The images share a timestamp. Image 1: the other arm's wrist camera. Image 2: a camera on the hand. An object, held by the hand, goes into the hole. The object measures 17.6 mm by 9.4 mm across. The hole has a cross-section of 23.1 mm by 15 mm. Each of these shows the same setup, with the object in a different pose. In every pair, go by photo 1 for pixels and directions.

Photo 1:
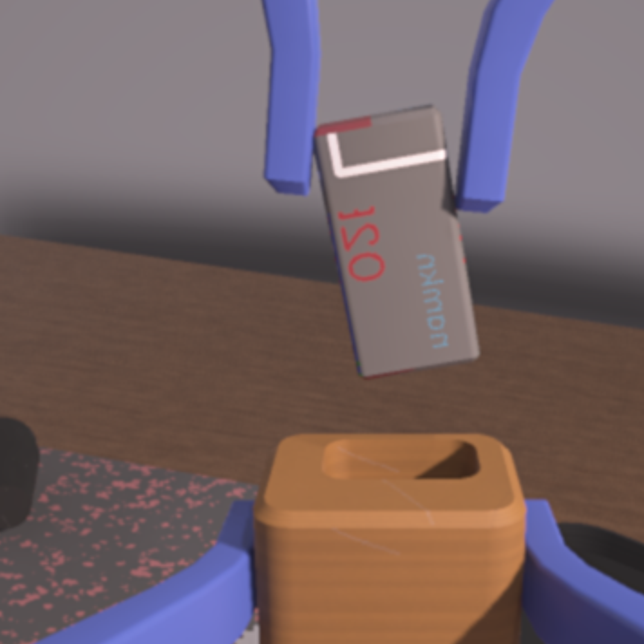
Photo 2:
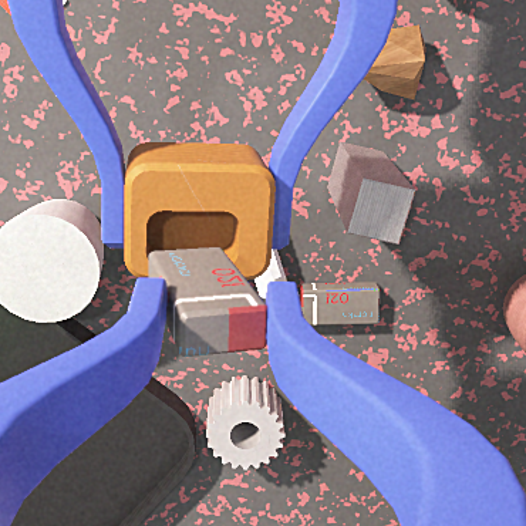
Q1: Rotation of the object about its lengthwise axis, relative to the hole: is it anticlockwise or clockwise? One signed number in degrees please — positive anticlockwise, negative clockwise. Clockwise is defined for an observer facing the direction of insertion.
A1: 1
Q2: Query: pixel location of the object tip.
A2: [418, 362]
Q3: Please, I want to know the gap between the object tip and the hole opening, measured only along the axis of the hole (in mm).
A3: 14.3

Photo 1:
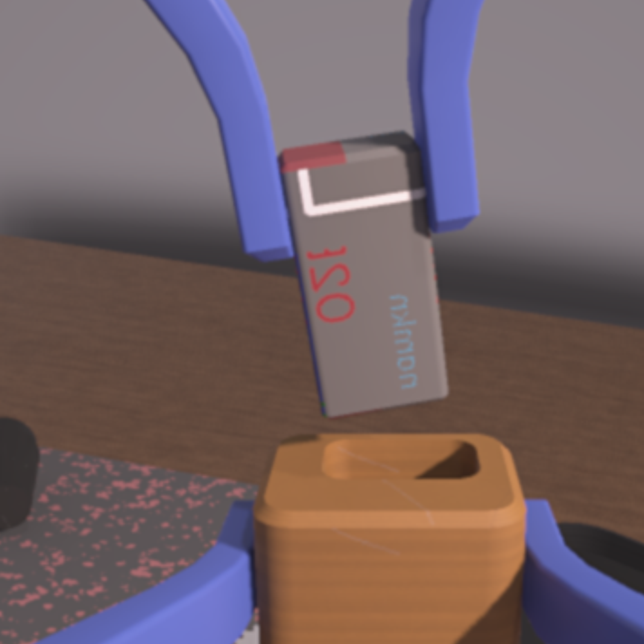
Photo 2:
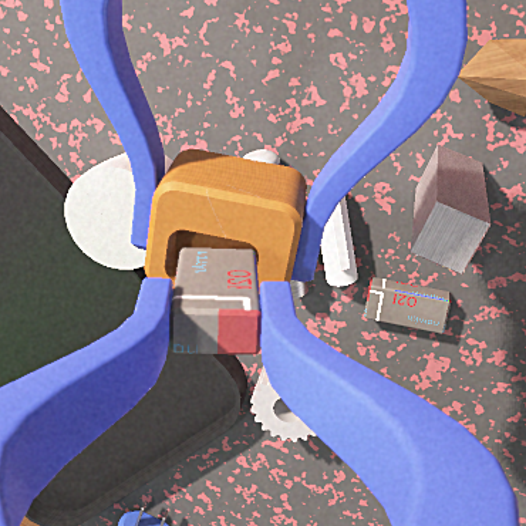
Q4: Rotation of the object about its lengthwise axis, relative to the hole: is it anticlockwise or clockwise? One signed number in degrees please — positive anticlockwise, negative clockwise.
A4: 7
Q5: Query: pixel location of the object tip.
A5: [382, 397]
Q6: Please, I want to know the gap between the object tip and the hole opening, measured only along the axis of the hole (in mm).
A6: 11.6

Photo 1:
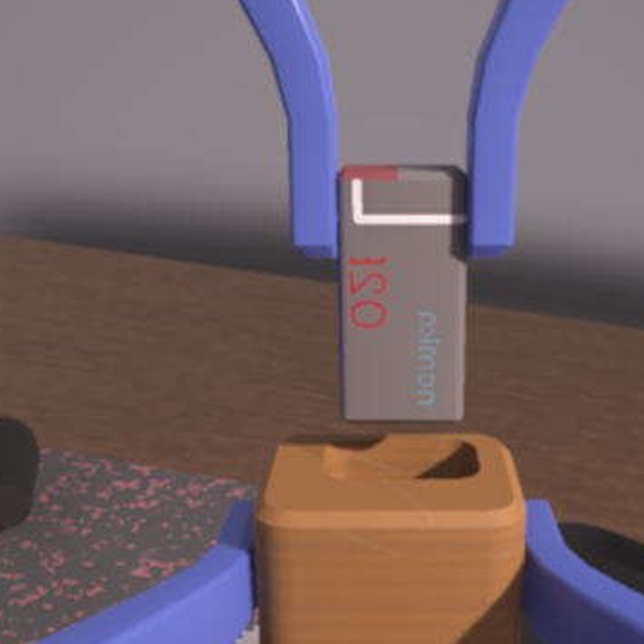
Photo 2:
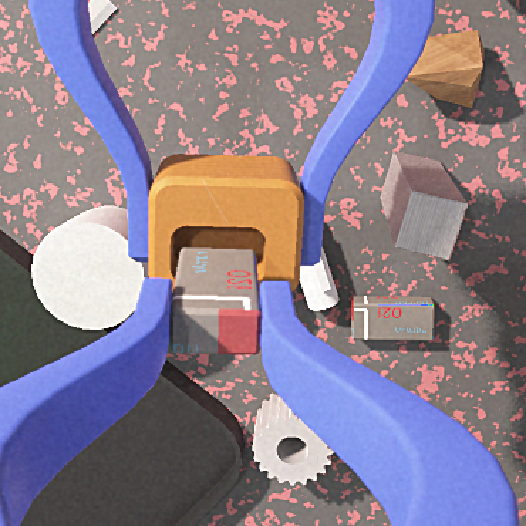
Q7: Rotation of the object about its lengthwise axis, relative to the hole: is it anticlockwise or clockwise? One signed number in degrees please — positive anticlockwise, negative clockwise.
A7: 0
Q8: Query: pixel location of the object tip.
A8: [401, 414]
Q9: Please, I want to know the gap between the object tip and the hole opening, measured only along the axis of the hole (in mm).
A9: 7.0

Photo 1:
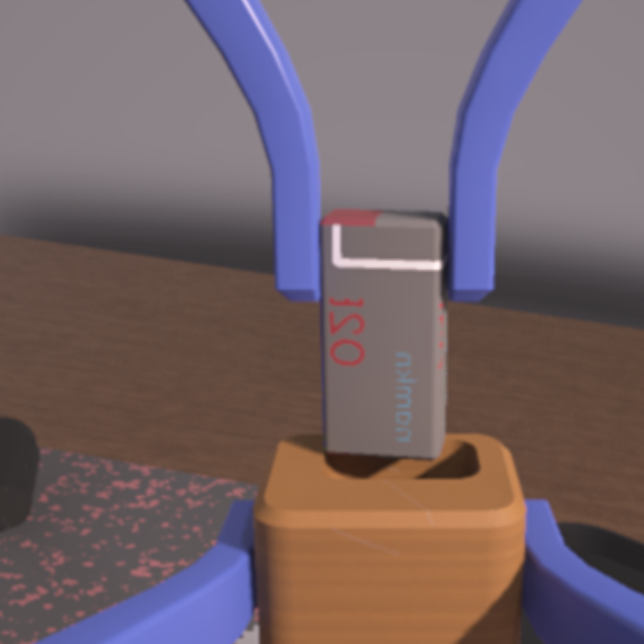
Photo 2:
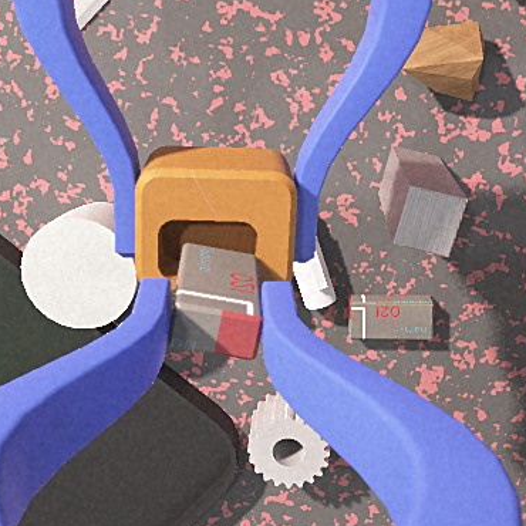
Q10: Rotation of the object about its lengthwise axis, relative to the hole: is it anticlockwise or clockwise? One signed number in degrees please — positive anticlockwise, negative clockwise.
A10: -9
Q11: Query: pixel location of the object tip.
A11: [384, 447]
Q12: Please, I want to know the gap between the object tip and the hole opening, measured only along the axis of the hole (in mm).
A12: 0.1

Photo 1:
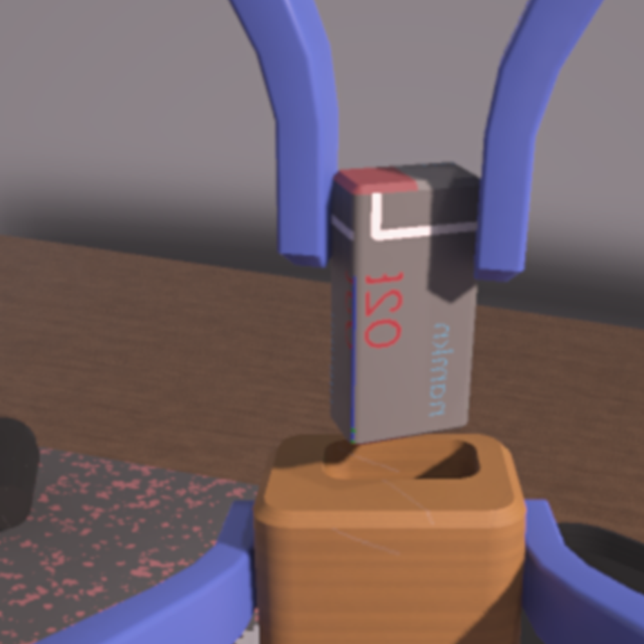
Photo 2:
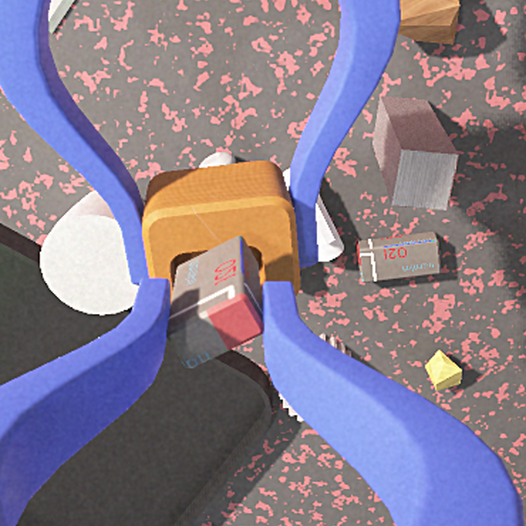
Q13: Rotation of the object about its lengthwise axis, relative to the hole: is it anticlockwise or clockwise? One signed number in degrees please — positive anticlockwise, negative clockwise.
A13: 22
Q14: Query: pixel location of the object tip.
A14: [398, 424]
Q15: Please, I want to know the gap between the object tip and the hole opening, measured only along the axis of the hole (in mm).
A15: 8.2

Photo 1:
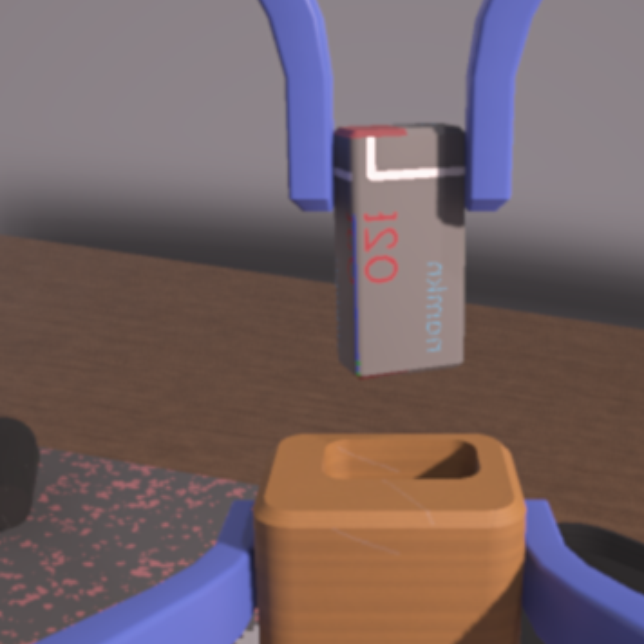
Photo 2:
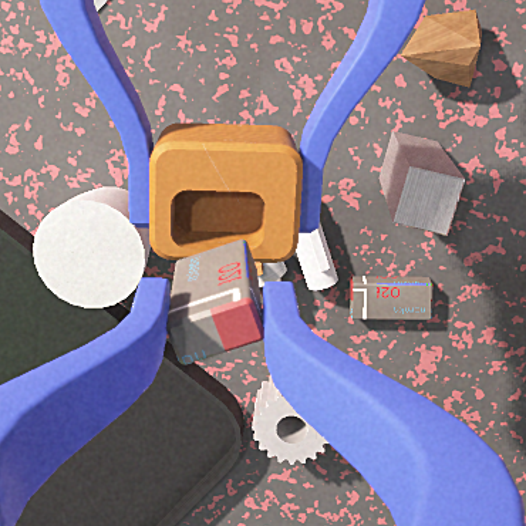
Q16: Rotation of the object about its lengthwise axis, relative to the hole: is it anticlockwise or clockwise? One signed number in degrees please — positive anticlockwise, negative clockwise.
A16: 21
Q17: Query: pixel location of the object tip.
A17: [400, 365]
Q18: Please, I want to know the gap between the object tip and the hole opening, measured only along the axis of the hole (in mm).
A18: 12.0
